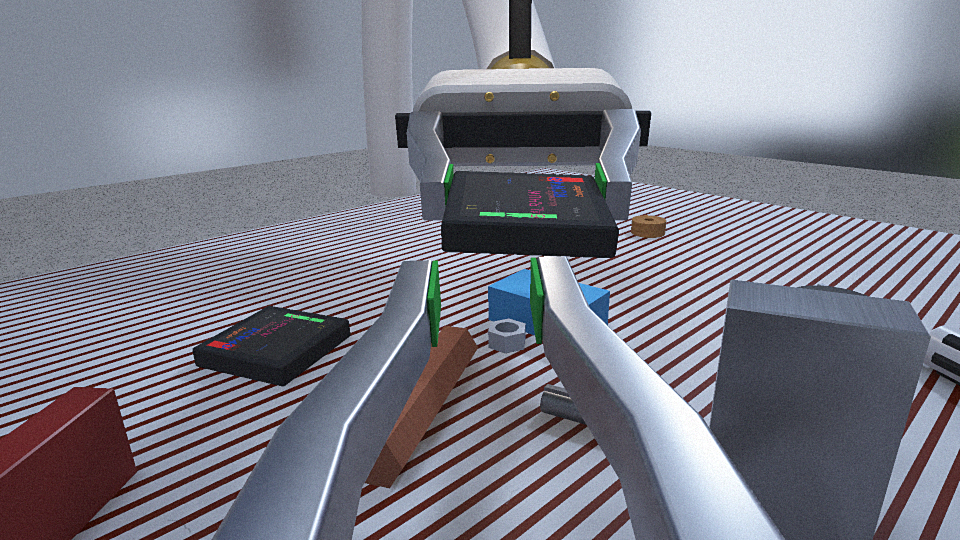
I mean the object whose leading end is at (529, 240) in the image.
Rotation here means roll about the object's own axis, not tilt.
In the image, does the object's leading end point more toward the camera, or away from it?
Toward
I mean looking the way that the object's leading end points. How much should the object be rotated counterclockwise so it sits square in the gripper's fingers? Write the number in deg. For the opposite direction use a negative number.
-3
